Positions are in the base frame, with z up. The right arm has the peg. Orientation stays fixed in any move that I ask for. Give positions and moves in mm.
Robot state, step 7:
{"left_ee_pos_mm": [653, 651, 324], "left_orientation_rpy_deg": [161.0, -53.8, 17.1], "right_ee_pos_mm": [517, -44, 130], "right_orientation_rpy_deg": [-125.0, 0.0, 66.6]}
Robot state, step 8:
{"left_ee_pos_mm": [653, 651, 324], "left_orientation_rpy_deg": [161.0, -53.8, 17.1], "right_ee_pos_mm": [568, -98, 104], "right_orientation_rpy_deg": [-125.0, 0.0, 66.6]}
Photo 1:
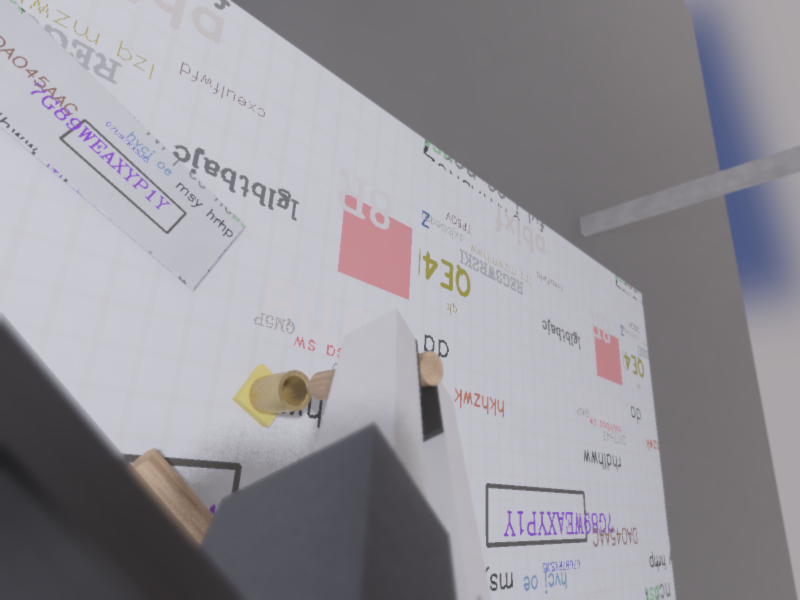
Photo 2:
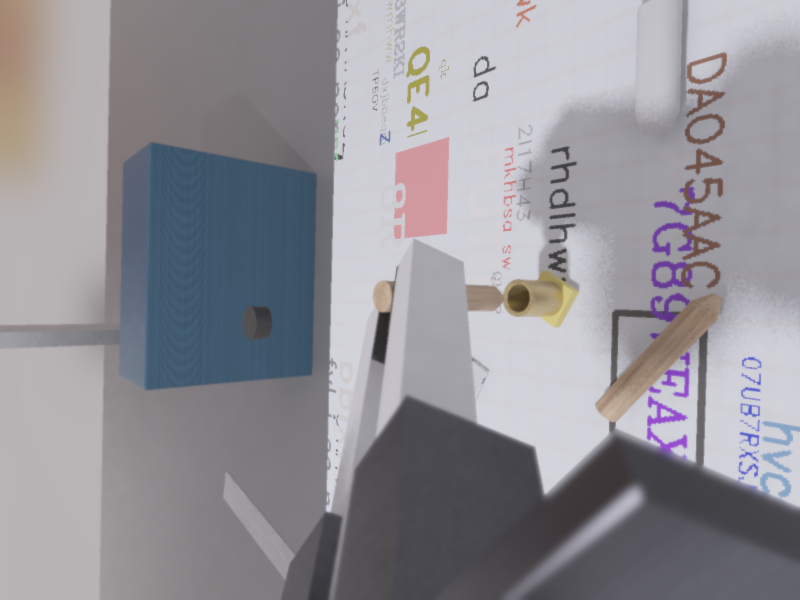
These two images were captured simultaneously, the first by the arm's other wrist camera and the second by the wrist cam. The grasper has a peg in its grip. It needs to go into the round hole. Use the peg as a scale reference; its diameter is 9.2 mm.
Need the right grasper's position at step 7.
[517, -44, 130]
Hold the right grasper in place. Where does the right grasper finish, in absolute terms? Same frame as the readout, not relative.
[568, -98, 104]
